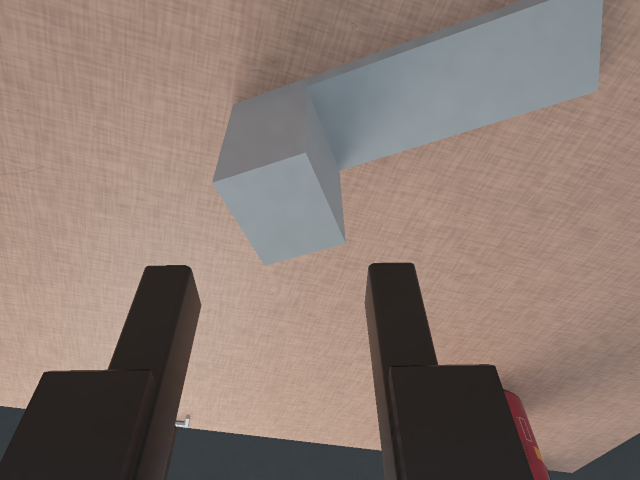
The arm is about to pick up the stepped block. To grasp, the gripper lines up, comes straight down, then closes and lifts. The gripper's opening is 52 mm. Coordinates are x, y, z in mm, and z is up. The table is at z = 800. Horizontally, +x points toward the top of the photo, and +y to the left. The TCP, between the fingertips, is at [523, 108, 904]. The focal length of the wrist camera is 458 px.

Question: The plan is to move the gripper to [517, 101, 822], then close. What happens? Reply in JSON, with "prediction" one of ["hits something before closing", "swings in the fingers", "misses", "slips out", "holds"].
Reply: {"prediction": "hits something before closing"}
